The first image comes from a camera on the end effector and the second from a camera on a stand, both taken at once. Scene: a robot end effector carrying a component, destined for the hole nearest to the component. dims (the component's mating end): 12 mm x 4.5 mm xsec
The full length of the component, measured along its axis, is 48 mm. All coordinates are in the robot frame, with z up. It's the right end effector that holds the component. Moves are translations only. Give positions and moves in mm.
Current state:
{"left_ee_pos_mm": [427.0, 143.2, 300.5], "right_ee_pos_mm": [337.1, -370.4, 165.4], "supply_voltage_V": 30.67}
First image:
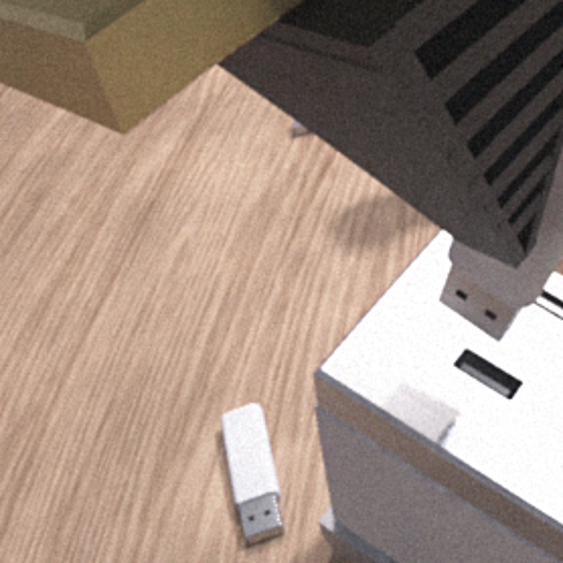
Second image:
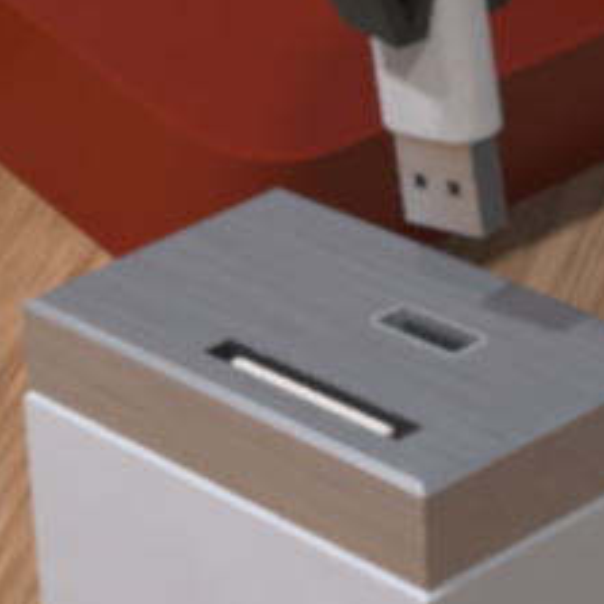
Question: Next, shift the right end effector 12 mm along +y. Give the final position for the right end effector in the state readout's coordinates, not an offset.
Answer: [337.1, -358.4, 165.4]
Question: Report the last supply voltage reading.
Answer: 30.67 V
